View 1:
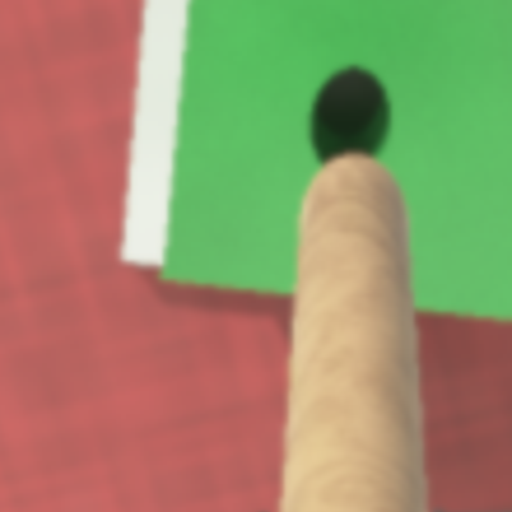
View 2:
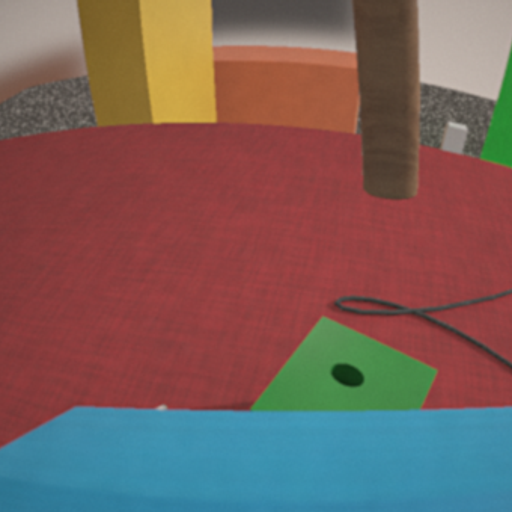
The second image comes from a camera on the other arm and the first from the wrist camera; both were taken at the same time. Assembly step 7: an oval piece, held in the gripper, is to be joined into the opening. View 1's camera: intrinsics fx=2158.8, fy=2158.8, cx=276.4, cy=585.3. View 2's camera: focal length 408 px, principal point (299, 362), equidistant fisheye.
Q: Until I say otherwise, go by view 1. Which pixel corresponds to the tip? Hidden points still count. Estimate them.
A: (354, 225)

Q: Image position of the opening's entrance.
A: (350, 122)

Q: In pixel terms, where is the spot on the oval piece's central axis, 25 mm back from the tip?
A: (354, 331)

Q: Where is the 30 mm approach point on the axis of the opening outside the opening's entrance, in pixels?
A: (351, 158)

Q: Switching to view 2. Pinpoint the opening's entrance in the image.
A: (347, 374)

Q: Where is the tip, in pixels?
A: (390, 191)

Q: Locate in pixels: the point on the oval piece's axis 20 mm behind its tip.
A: (389, 113)

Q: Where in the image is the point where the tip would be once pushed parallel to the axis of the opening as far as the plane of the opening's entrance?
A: (349, 375)

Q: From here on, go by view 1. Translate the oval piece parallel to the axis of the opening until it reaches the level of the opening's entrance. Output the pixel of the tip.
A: (350, 116)

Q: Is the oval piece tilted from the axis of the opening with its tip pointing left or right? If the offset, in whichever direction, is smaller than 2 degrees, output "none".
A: none

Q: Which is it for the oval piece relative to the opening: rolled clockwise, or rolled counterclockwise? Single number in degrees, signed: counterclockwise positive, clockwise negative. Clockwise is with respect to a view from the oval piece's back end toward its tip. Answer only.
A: 8

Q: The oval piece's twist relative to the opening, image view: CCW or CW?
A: CCW

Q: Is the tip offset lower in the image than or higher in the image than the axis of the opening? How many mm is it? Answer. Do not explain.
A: 0.7 mm higher

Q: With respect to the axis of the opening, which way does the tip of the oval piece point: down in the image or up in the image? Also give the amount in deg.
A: 10 degrees up

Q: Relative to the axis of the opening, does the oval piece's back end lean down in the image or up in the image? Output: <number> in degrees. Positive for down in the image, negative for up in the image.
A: 10
